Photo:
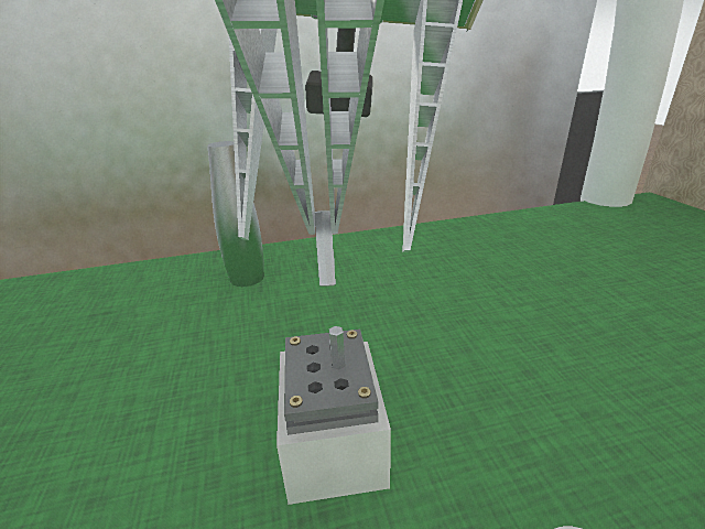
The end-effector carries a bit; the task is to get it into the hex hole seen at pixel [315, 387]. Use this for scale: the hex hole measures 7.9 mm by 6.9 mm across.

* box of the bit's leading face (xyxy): [321, 285, 334, 286]

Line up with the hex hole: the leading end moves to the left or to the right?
left

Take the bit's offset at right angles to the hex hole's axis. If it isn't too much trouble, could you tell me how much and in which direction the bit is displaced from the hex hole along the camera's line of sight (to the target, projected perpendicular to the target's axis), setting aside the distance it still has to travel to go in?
1 mm away from the camera

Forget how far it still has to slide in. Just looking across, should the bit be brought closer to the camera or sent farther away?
closer
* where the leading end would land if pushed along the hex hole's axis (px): (335, 382)
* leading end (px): (328, 285)
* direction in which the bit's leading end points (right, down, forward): [0.07, 1.00, 0.01]

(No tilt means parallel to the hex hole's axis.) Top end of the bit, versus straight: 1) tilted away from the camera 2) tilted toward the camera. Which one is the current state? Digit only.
1
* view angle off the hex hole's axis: 45 degrees
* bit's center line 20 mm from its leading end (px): (324, 237)
